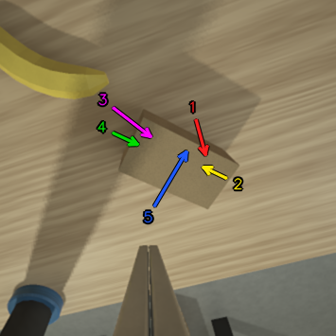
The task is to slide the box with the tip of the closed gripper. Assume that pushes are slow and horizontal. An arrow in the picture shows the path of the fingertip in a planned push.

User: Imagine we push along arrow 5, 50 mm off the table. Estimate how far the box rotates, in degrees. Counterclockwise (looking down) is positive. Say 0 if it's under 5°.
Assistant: 0

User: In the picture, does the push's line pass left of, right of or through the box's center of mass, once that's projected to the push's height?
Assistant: Through it

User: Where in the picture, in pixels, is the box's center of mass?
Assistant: (175, 158)

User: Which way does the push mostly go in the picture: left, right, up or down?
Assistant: up
